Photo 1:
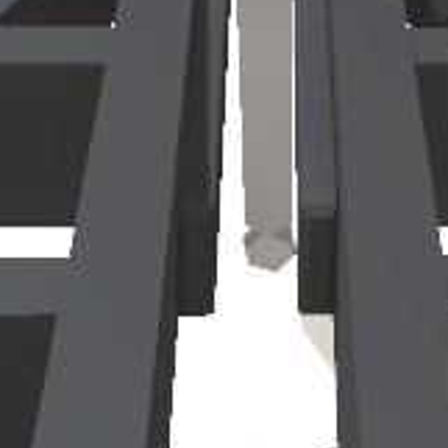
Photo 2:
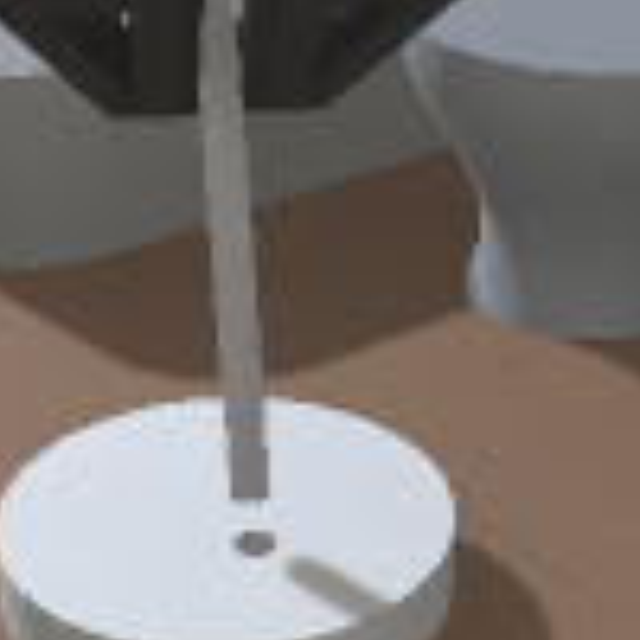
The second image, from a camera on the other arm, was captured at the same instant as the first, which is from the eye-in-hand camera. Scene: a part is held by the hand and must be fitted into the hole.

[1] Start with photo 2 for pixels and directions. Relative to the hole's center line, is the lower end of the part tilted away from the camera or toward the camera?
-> Toward
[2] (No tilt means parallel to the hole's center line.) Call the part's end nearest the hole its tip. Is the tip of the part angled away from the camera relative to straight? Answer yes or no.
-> no
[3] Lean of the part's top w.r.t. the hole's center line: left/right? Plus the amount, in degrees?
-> Left, 2°
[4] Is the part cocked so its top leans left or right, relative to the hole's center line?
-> Left
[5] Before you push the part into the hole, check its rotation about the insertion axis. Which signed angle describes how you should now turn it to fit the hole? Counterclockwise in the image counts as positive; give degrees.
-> +14°
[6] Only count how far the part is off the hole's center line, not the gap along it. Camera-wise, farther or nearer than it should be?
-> Farther
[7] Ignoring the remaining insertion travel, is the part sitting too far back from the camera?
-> Yes.
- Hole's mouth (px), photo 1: (270, 244)
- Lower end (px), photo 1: (268, 213)
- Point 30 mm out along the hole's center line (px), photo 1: (280, 90)
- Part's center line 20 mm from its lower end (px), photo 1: (265, 56)
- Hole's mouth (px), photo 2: (256, 543)
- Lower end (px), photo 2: (250, 496)
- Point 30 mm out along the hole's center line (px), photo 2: (244, 194)
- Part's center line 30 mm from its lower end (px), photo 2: (221, 119)
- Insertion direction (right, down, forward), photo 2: [-0.02, 0.85, 0.52]
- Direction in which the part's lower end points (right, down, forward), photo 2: [0.03, 0.92, 0.38]
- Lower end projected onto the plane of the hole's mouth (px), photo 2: (252, 536)
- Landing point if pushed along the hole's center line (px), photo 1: (267, 229)
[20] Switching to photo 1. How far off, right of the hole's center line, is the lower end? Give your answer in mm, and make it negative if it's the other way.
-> -0.3
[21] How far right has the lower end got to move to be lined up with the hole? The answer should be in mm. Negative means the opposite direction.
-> 0.3
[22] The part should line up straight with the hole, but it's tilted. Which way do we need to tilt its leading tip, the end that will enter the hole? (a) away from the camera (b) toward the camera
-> a
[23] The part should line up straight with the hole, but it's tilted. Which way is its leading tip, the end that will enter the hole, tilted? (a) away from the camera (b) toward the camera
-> b
